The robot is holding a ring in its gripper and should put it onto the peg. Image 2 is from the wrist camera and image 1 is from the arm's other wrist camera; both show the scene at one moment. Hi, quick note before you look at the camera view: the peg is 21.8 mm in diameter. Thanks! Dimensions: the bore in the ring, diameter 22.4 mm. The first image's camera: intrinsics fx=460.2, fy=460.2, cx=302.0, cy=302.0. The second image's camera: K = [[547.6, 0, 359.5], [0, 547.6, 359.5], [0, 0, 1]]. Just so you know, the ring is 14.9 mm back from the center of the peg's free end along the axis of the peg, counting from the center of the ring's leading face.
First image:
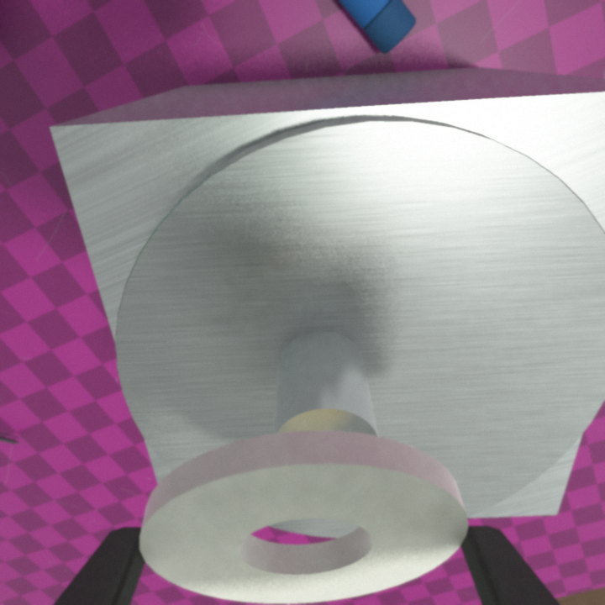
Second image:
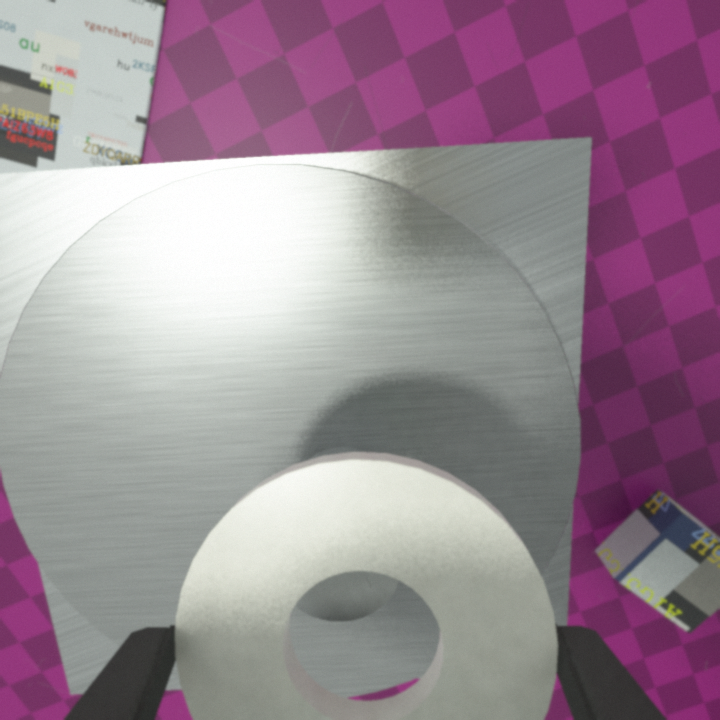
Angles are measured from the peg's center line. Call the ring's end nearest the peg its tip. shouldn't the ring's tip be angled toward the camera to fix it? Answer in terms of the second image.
yes
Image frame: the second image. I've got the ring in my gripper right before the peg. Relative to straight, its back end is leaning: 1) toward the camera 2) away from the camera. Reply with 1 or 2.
1
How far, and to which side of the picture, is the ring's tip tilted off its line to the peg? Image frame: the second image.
3° to the right
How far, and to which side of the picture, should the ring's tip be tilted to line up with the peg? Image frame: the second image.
3° to the left
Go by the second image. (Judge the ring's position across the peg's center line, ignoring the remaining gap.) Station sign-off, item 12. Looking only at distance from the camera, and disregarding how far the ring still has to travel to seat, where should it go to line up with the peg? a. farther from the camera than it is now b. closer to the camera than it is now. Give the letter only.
a
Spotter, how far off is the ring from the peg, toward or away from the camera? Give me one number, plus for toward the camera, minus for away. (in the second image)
+0.9 mm
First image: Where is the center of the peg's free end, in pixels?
(325, 449)
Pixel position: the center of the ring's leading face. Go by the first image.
(304, 517)
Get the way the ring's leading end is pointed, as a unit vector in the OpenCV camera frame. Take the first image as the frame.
[-0.05, -0.65, 0.76]
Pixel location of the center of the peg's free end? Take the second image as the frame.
(338, 569)
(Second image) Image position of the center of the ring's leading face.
(364, 628)
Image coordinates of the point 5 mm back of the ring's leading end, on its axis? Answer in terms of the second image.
(362, 648)
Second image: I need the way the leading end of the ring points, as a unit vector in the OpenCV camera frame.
[0.06, -0.06, 1.00]
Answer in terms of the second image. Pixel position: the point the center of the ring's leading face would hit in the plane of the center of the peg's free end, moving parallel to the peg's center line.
(363, 565)
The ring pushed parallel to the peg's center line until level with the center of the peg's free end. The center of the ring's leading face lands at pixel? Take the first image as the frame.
(304, 452)
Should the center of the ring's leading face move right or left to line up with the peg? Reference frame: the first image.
Right
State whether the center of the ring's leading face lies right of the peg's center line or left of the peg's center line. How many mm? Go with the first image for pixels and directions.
Left, 4.5 mm
